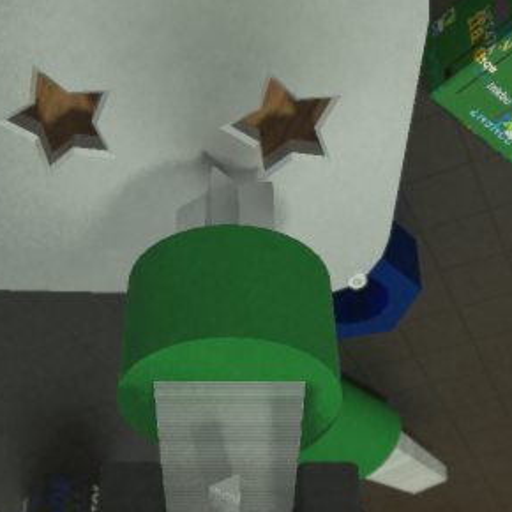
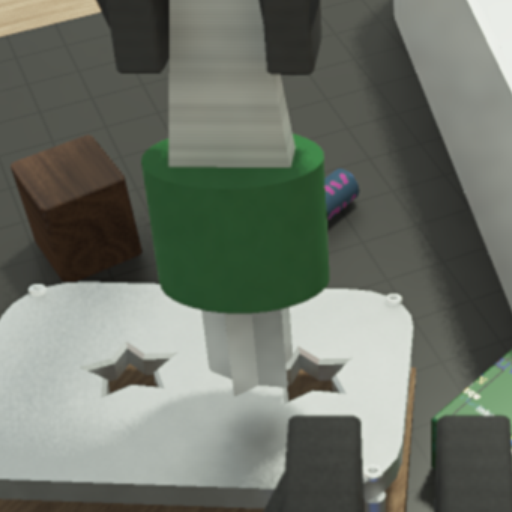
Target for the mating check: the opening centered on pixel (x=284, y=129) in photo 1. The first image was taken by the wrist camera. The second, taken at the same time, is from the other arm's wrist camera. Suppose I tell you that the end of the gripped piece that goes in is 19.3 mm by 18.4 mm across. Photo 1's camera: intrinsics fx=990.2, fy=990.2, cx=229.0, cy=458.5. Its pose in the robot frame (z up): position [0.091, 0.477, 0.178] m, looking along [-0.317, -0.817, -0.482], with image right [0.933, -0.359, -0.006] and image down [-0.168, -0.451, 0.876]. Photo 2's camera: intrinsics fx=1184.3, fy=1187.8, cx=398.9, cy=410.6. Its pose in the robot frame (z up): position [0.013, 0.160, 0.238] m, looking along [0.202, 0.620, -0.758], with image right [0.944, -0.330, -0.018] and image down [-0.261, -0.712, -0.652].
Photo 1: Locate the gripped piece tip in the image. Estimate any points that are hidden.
(229, 206)
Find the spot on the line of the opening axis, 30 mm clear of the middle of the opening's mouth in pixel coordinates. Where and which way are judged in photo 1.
(290, 224)
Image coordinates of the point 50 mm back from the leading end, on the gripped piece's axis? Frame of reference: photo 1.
(229, 390)
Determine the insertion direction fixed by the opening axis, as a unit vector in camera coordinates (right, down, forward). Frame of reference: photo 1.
[0.00, -0.76, 0.65]
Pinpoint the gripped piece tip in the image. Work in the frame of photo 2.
(254, 372)
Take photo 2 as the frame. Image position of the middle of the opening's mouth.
(307, 374)
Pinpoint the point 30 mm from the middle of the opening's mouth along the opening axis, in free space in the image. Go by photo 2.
(300, 263)
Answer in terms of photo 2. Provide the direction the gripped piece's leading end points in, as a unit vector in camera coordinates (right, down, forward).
[0.01, 0.79, 0.61]
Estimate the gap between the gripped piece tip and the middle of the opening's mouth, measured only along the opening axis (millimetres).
8.6 mm
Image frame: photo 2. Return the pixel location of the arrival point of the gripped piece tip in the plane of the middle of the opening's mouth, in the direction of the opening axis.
(257, 403)
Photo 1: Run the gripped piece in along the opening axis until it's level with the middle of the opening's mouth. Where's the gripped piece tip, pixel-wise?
(229, 181)
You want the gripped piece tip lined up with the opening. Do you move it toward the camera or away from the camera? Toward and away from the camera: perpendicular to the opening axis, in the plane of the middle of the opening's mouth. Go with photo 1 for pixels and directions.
toward
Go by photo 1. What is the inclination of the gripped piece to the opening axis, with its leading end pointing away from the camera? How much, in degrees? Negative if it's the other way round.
0
